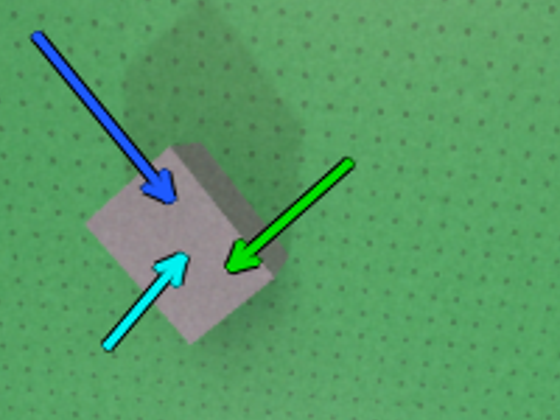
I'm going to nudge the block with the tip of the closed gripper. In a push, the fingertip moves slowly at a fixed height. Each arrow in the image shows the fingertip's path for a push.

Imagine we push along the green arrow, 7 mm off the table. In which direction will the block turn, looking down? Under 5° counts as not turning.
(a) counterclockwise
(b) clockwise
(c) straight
b
